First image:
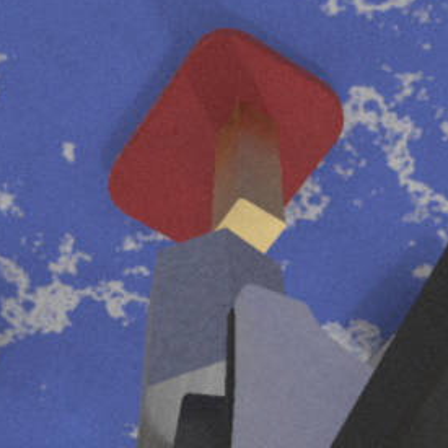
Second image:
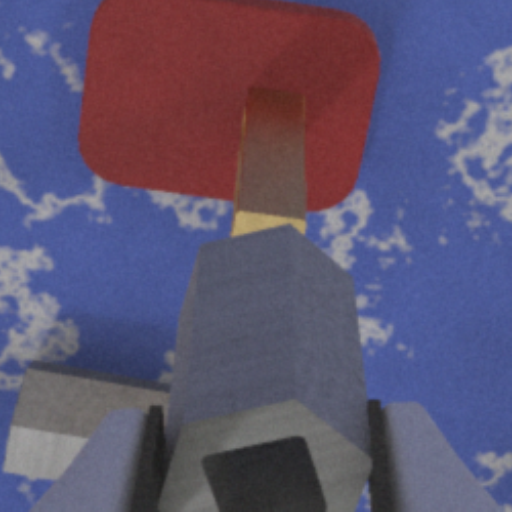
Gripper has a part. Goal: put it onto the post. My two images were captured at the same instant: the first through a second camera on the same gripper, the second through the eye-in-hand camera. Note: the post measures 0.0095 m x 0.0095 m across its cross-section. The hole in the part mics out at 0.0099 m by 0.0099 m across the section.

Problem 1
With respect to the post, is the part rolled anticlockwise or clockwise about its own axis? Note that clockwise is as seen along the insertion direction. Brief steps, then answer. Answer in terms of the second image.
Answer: Across its leading end, its midline runs from (184, 314) to (347, 276)
Matched to the post, that would run from (181, 285) to (348, 305)
So it's rolled about 24° anticlockwise
Final answer: anticlockwise
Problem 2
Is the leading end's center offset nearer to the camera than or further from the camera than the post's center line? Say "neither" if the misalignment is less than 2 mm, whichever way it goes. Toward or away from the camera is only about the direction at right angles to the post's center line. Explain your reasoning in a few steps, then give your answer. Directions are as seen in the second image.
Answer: The second image: leading end at (265, 295), post at (266, 245)
The first image: leading end at (213, 287), post at (248, 231)
Let g be the gap along the axis, d the offset away from the second image's camera, and s the offset to the right in the second image
s ≈ 0.2 mm
In the second image it looks 5.6 mm out along the axis: 0.53 g + 0.85 d = 5.6
In the first image it looks -5.1 mm across the axis (right is positive): 0.88 d + 0.47 s = -5.1
Solving: g = 20.0 mm, d = -5.9 mm
Final answer: nearer
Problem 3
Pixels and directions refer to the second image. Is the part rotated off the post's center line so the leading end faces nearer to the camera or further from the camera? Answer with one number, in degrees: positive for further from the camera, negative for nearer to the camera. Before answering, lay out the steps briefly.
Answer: Leading end at (265, 295)
20 mm back along its center line: (265, 420)
If it were straight, that would be at (260, 413)
The difference has a component of 7.0 px further from the camera
At about 8.18 px/mm, that's 7.0 / 8.18 = 0.9 mm
Its back end leans asin(0.9 / 20) = 3° that way, so its leading end points nearer to the camera
Final answer: -3
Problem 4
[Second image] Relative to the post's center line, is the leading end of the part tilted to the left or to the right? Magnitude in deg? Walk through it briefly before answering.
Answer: Leading end at (265, 295)
20 mm back along its center line: (265, 420)
If it were straight, that would be at (260, 413)
The difference has a component of 5.0 px to the right
At about 10.09 px/mm, that's 5.0 / 10.09 = 0.5 mm
Its back end leans asin(0.5 / 20) = 1° that way, so its leading end points to the left
Final answer: left, 1 deg
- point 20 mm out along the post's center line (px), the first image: (249, 303)
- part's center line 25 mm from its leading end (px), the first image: (218, 410)
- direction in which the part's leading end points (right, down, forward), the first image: [-0.08, -0.34, 0.94]
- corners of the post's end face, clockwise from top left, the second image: (236, 210), (307, 220), (295, 280), (226, 270)
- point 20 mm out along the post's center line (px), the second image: (262, 337)
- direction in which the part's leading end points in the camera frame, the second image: [-0.04, -0.39, 0.92]
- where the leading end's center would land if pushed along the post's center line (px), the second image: (269, 207)
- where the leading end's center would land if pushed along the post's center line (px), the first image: (217, 216)
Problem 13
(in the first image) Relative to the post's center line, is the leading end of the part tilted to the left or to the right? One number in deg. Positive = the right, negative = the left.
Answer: -3
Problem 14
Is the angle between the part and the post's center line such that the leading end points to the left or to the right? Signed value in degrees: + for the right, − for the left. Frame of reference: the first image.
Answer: -3
